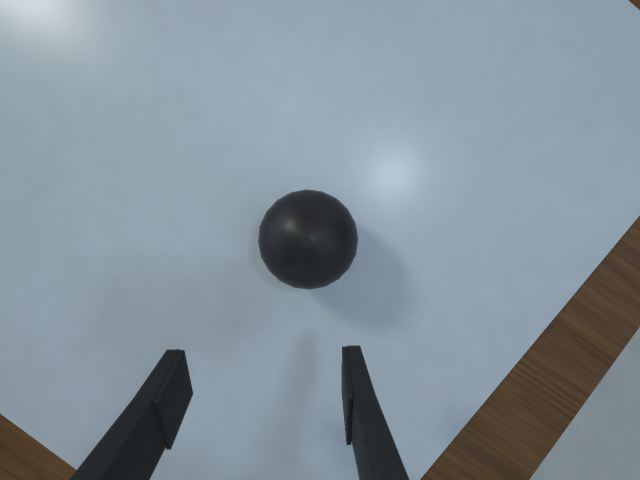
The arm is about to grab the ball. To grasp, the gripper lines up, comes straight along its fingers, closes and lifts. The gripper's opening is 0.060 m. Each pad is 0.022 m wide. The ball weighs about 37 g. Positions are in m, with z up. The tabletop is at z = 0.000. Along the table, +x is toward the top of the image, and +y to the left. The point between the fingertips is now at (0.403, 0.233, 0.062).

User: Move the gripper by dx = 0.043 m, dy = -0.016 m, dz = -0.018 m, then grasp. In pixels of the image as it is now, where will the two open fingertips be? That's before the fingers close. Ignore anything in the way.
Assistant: (239, 258) and (375, 256)

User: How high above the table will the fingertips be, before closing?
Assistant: 0.044 m

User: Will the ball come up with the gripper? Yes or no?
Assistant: No
